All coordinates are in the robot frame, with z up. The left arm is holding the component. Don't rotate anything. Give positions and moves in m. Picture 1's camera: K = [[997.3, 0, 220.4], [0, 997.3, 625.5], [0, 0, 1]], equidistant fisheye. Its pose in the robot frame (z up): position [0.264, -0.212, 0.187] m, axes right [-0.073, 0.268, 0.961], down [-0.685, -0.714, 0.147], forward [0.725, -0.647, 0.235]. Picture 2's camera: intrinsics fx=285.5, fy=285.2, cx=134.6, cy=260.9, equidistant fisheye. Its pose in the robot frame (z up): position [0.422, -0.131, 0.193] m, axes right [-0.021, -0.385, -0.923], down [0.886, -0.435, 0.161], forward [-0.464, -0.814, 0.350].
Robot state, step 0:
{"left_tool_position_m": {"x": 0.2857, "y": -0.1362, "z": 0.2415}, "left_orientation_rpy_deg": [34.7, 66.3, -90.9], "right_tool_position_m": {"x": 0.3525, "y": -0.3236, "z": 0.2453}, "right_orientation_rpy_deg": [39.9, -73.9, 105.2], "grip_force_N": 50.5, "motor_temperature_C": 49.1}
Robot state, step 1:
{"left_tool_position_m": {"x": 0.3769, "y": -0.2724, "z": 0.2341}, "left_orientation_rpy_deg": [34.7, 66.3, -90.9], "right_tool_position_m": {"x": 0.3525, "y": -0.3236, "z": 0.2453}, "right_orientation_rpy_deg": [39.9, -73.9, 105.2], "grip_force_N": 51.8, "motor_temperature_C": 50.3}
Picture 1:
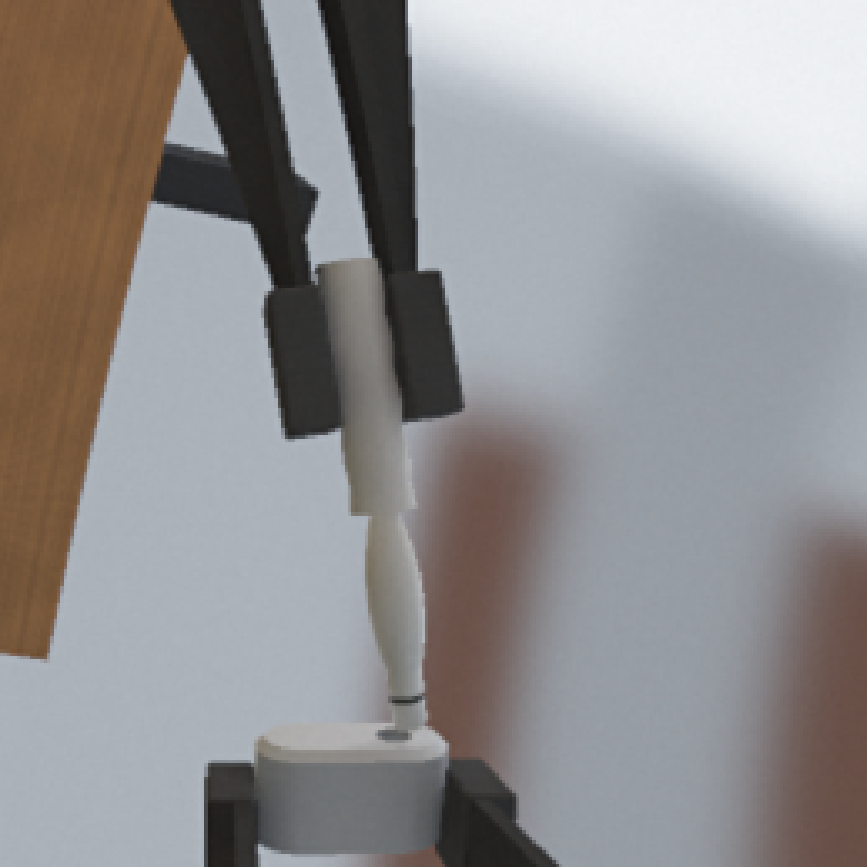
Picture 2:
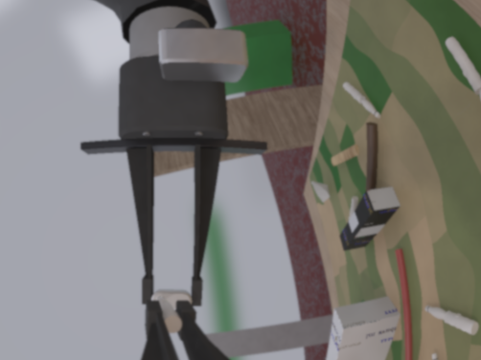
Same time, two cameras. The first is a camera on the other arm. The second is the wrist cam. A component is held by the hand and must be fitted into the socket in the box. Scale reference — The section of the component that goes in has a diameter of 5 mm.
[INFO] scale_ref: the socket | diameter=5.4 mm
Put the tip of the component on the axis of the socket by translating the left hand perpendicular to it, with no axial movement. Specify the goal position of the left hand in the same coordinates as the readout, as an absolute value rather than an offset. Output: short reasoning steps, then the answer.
Now at {"x": 0.3769, "y": -0.2724, "z": 0.2341}
Move by {"x": 0.0016, "y": -0.0013, "z": -0.0017}
x: 0.3769 + 0.0016 = 0.3785
y: -0.2724 - 0.0013 = -0.2737
z: 0.2341 - 0.0017 = 0.2324
=> {"x": 0.3785, "y": -0.2737, "z": 0.2324}
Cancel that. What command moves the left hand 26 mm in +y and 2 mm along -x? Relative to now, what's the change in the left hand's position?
{"x": -0.0020, "y": 0.0260, "z": 0.0000}
